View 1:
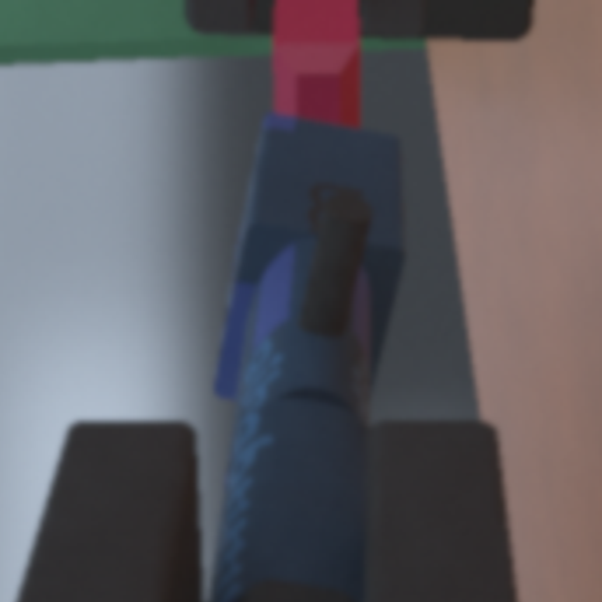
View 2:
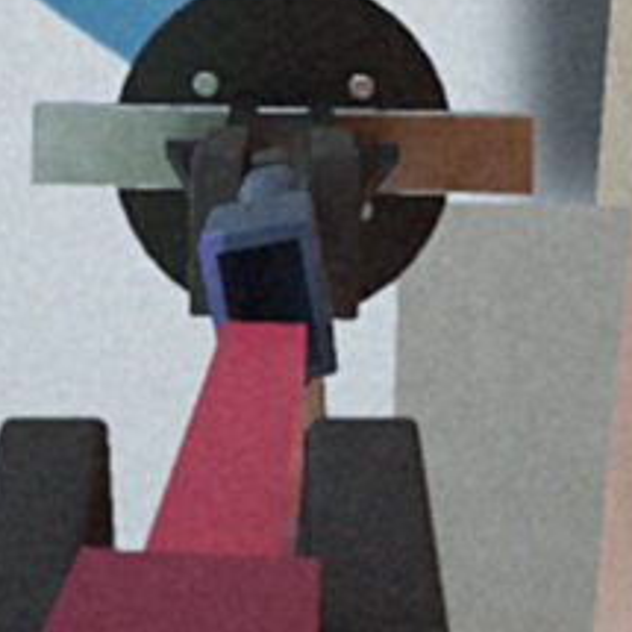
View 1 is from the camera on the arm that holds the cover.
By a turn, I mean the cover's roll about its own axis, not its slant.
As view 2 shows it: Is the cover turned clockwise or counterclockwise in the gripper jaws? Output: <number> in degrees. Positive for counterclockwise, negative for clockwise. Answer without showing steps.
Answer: +12

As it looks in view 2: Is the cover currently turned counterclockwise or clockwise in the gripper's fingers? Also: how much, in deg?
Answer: Counterclockwise, 12 deg
